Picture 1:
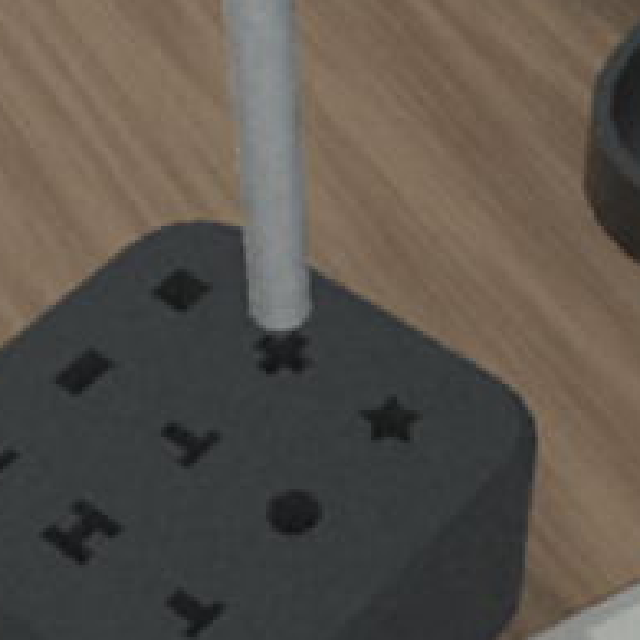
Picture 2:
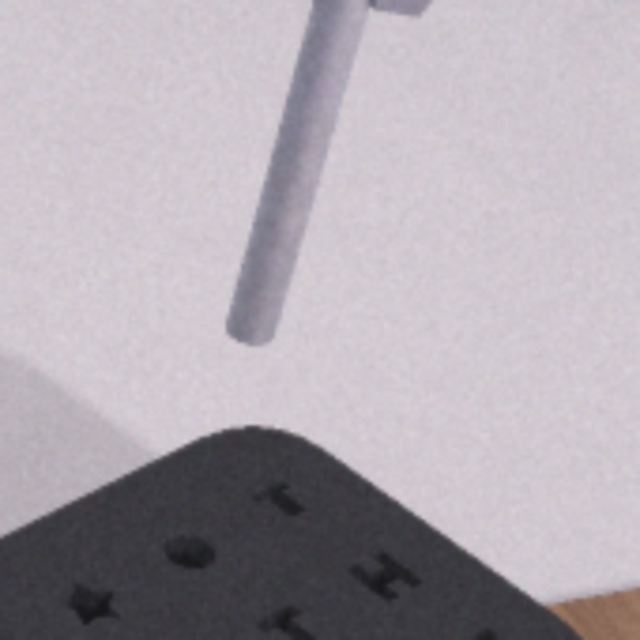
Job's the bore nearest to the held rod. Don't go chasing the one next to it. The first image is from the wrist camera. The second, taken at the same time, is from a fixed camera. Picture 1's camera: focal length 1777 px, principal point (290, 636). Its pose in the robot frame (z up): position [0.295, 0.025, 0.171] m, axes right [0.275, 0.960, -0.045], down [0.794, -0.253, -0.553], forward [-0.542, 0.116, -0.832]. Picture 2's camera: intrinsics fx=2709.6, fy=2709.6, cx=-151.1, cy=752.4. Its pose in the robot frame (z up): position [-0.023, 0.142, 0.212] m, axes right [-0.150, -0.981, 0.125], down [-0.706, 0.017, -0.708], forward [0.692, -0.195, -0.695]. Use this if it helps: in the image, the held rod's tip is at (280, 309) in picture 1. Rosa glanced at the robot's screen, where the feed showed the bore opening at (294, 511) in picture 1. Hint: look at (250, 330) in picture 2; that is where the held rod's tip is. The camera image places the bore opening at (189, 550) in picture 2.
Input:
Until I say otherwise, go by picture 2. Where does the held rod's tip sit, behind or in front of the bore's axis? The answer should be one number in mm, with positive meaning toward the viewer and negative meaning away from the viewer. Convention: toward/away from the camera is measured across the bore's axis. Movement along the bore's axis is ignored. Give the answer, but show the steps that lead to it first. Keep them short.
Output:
Picture 2: tip at (250, 330), bore at (189, 550)
Picture 1: tip at (280, 309), bore at (294, 511)
Let g be the gap along the axis, d the offset away from picture 2's camera, and s the offset to the right in picture 2
s ≈ -0.1 mm
In picture 2 it looks 22.8 mm out along the axis: 0.78 g + 0.62 d = 22.8
In picture 1 it looks 17.7 mm out along the axis: 0.61 g - 0.78 d + 0.15 s = 17.7
Solving: g = 29.2 mm, d = 0.1 mm
Answer: -0.1
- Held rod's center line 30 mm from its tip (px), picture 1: (259, 19)
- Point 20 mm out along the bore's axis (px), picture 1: (284, 378)
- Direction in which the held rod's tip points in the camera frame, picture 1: [0.05, 0.55, 0.83]
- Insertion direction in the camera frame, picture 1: [0.05, 0.55, 0.83]
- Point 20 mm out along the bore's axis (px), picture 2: (230, 402)
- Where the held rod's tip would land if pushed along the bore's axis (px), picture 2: (188, 550)
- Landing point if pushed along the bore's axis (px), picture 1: (294, 512)
